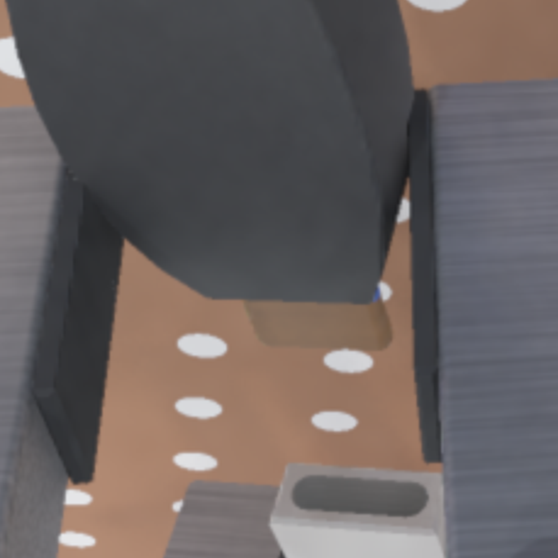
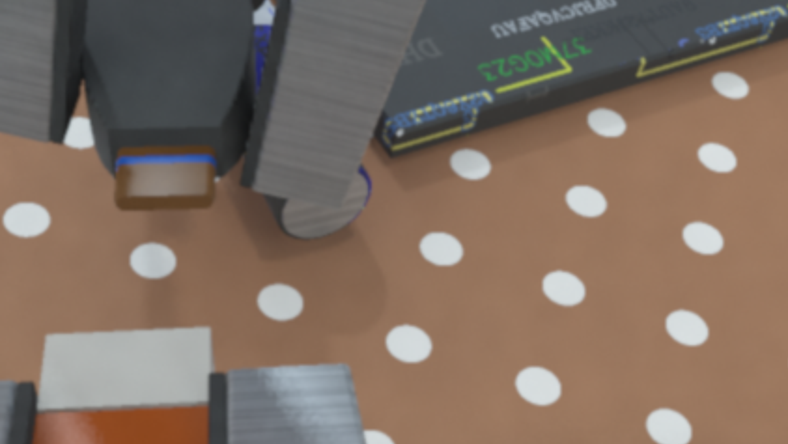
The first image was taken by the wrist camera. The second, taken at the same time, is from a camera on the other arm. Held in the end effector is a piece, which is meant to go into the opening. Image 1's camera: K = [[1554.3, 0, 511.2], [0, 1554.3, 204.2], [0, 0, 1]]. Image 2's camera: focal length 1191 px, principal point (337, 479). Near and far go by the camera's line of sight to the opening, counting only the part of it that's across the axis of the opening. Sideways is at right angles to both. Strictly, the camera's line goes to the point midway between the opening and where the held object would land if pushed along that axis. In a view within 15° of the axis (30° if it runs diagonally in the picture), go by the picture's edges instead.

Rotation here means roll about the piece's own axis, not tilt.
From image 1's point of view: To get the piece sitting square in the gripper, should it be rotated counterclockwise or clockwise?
Counterclockwise
